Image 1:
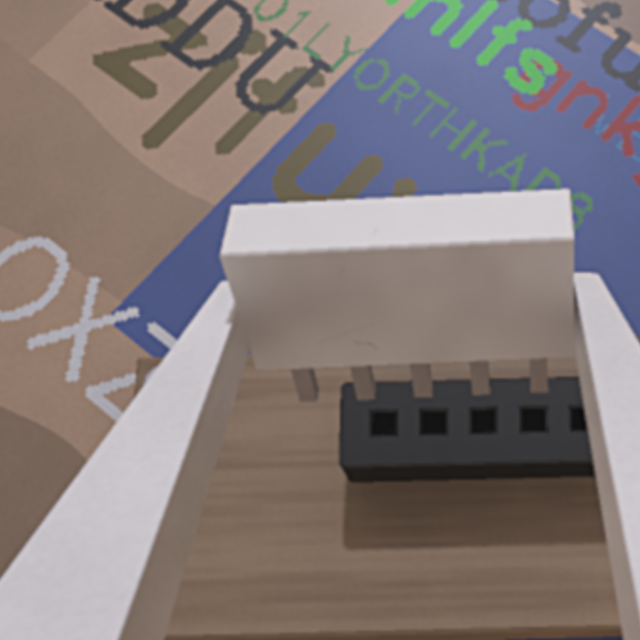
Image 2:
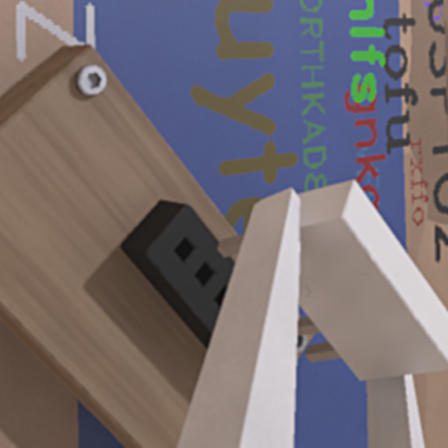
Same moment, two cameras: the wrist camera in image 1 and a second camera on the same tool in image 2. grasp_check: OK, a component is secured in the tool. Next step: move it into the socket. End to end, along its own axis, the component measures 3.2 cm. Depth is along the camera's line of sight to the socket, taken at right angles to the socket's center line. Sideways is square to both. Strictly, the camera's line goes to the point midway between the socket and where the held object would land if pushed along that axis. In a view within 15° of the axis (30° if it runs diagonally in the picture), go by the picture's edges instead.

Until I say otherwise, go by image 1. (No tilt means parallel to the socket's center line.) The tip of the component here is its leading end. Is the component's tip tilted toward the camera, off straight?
Yes.
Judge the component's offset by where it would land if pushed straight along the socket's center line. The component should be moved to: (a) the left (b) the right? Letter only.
b
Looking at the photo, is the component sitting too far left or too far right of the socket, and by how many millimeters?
Too far left, 8.2 mm
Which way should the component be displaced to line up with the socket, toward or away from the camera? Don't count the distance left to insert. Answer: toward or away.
away
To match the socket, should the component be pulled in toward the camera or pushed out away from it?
Pushed out
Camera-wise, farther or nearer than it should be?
Nearer
